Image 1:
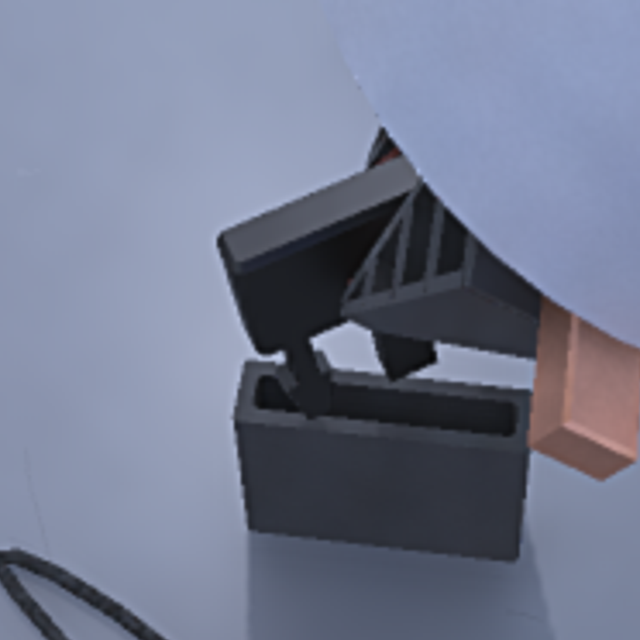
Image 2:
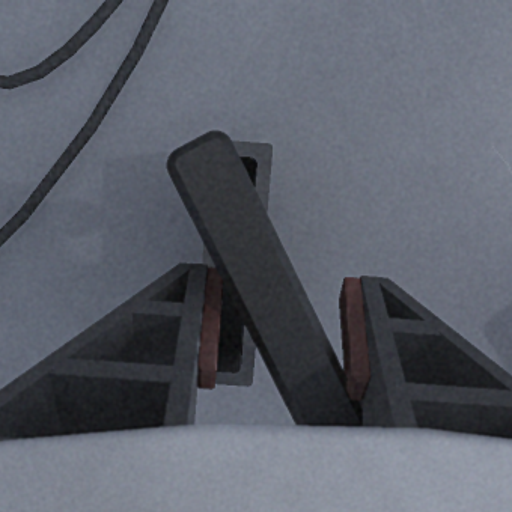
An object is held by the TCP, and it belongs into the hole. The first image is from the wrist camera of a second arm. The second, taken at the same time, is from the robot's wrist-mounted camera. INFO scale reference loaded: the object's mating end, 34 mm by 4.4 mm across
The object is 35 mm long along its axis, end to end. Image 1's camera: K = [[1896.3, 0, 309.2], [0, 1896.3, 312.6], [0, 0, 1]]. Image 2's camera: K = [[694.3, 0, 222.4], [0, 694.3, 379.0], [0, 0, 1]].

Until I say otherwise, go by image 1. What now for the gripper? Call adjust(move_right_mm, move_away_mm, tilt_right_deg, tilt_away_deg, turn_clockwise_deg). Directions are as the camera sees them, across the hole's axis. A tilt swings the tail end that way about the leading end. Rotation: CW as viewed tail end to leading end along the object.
adjust(-3.1, -3.6, 8, -2, 31)
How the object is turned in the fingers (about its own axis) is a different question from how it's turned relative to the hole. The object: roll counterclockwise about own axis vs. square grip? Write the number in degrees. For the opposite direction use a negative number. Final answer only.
+31
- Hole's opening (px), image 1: (384, 405)
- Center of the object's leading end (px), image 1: (408, 363)
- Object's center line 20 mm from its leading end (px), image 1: (388, 269)
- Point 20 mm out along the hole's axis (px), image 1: (384, 319)
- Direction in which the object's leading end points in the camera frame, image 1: [0.17, 0.60, 0.78]
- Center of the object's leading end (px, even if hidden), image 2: (255, 292)
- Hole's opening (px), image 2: (232, 269)
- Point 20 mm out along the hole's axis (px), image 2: (231, 290)
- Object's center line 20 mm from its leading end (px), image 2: (264, 297)
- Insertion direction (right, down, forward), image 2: [0.02, -0.29, 0.96]
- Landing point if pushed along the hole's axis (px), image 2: (255, 287)
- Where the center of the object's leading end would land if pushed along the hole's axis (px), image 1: (408, 382)
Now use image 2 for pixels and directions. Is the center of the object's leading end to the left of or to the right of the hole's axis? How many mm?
Right, 4 mm
